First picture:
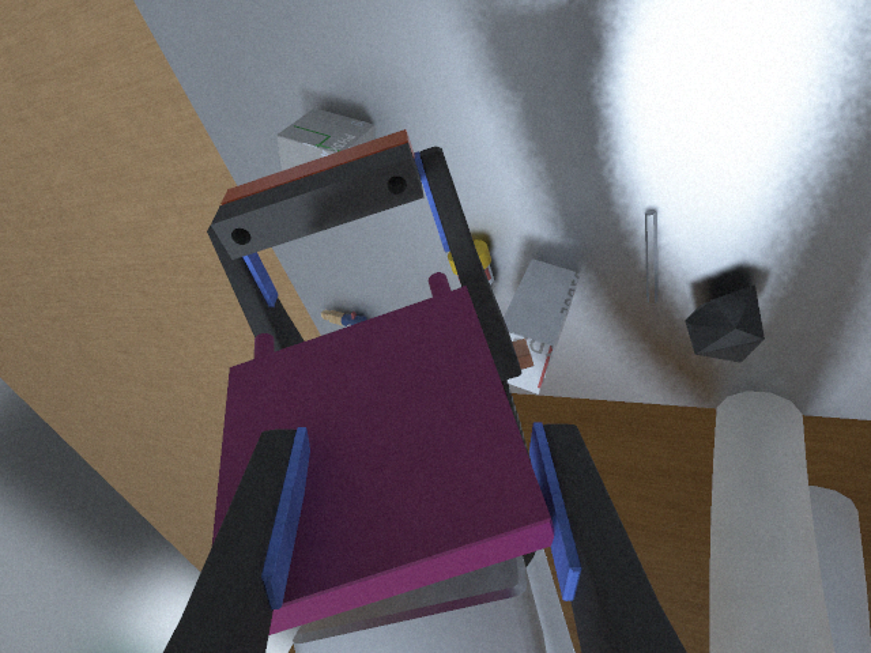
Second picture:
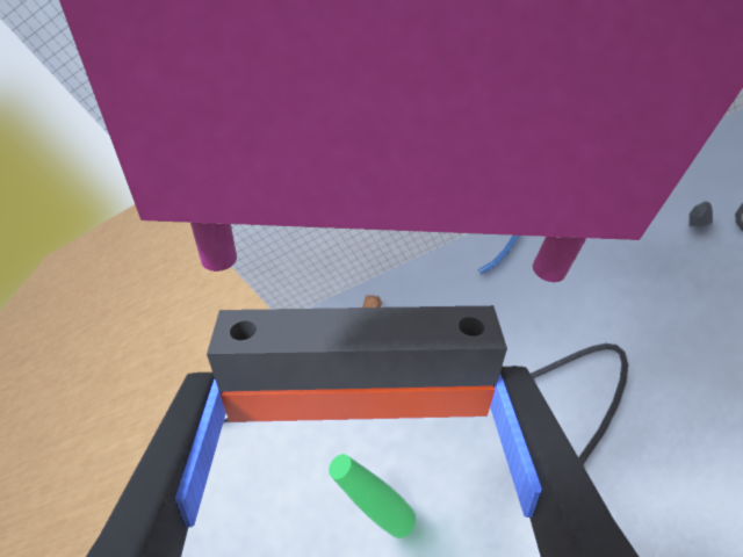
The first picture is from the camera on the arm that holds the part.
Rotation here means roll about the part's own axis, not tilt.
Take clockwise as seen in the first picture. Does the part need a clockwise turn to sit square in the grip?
Yes
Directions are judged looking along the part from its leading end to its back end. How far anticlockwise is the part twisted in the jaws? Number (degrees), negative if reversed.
-16
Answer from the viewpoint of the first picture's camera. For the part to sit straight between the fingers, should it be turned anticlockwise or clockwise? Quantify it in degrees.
16 degrees clockwise
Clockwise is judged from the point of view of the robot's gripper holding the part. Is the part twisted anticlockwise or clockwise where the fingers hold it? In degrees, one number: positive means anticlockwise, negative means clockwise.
+16
